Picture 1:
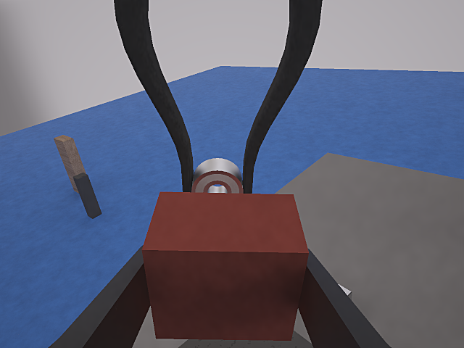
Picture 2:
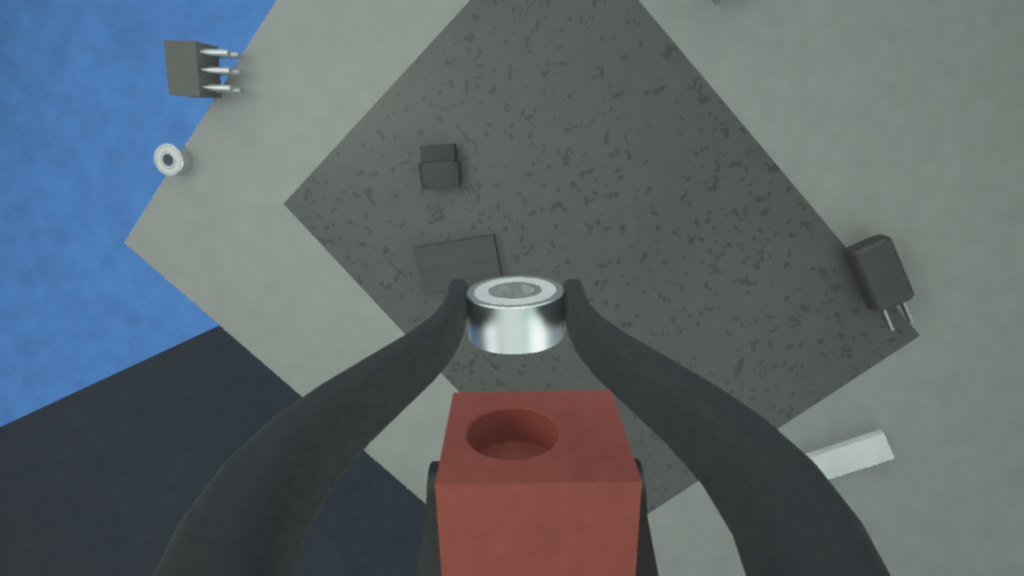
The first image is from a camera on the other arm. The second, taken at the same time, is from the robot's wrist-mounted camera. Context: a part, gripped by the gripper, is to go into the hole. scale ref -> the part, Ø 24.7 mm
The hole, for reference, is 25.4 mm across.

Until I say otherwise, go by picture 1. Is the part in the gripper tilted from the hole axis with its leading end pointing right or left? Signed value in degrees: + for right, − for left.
1
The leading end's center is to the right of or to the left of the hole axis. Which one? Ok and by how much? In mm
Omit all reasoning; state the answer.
Right, 1.4 mm
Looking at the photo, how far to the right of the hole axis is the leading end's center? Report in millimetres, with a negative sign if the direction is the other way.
1.4
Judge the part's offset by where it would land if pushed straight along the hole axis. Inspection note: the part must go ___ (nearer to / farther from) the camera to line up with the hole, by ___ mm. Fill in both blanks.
Farther from, 1.3 mm
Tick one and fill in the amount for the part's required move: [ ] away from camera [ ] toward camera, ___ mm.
Away from camera, 1.3 mm
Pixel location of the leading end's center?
(217, 192)
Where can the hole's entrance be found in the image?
(211, 237)
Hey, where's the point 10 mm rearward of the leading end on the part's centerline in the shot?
(217, 180)
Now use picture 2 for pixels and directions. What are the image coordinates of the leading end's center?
(516, 333)
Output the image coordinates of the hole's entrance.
(512, 431)
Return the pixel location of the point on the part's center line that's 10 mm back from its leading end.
(515, 296)
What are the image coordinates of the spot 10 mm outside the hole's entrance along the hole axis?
(512, 399)
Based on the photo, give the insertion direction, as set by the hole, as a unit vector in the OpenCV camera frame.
[0.02, 0.95, 0.32]
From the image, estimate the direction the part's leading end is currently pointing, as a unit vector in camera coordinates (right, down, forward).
[0.04, 0.95, 0.32]
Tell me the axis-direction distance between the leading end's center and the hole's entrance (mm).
29.9 mm
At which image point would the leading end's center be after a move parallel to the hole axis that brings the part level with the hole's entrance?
(518, 433)
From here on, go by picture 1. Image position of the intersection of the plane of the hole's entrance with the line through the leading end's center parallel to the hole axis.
(214, 235)
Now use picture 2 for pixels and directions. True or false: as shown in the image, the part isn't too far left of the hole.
True
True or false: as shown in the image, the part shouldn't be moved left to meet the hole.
False
